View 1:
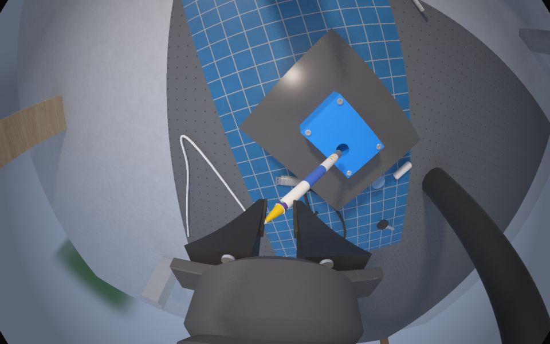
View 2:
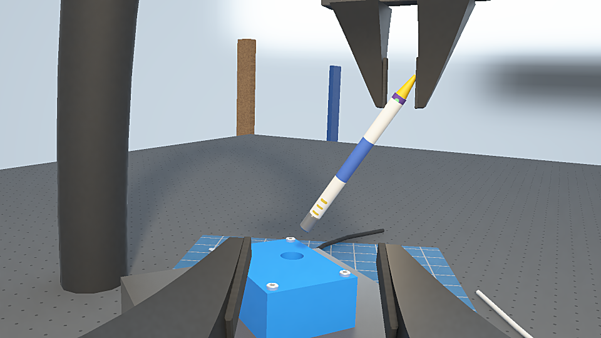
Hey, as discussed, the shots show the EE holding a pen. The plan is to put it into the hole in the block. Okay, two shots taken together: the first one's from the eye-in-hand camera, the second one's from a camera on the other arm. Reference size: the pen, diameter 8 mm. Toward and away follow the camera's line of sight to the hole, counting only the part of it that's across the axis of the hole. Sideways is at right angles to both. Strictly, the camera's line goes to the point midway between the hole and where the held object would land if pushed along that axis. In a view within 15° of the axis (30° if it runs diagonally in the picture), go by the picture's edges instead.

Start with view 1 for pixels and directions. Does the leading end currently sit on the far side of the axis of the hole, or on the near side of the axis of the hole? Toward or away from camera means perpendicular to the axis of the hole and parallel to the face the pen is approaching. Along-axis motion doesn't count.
Near side

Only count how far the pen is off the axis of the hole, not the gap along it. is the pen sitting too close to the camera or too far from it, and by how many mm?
too close to the camera, 8.8 mm

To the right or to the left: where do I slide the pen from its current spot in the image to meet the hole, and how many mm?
To the right, 5.3 mm

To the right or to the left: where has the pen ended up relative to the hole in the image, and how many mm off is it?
To the left, 5.3 mm

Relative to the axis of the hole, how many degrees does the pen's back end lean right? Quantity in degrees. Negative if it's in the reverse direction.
-27
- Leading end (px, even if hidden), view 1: (338, 153)
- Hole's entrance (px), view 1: (342, 149)
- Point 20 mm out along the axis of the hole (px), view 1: (346, 157)
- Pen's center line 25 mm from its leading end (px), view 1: (329, 162)
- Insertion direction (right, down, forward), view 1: [0.08, -0.47, 0.88]
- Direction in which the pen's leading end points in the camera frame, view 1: [0.60, -0.41, 0.68]
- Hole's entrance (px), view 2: (292, 255)
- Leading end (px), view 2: (304, 229)
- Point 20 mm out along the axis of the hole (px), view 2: (293, 226)
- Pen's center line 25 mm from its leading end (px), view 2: (326, 198)
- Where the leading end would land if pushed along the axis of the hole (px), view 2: (303, 259)
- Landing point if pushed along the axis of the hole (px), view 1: (334, 146)

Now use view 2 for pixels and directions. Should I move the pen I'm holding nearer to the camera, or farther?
I should move it farther.

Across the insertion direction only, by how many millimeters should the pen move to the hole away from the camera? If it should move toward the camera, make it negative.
+7.1 mm

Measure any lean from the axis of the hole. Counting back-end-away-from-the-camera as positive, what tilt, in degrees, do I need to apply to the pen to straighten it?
10 degrees

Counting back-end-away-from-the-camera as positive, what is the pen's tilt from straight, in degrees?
-10 degrees

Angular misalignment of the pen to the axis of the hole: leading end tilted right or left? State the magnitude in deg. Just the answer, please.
Left, 31°

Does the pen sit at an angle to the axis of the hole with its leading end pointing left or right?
Left
